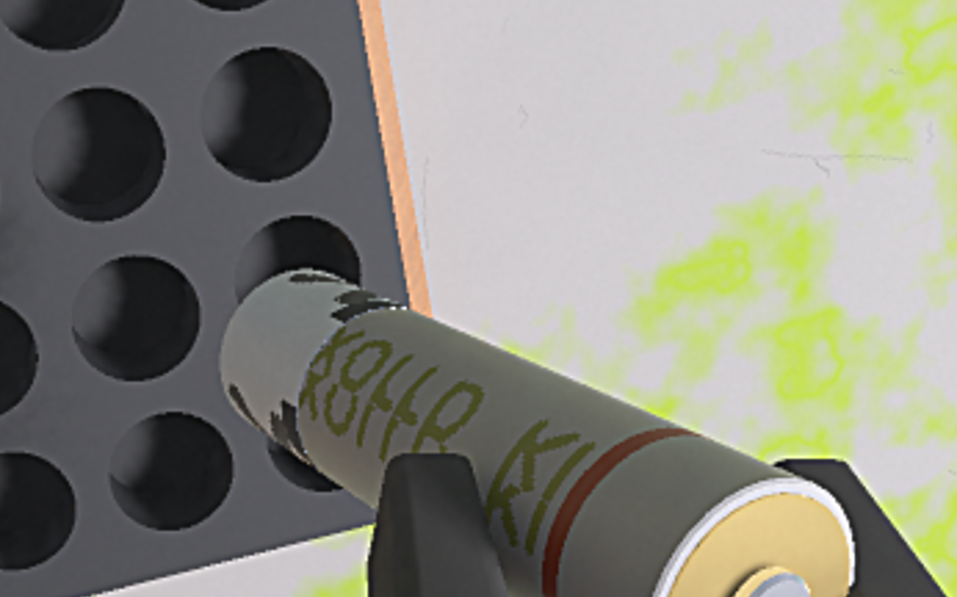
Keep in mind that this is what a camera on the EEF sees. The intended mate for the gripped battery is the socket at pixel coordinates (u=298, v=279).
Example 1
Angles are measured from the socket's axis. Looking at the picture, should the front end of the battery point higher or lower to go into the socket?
lower

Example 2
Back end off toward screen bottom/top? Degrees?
Toward screen bottom, 1.9°

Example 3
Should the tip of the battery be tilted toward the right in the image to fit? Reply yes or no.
yes

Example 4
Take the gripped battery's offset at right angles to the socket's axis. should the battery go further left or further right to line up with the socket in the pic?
further right

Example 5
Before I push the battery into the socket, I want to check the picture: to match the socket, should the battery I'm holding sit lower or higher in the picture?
lower
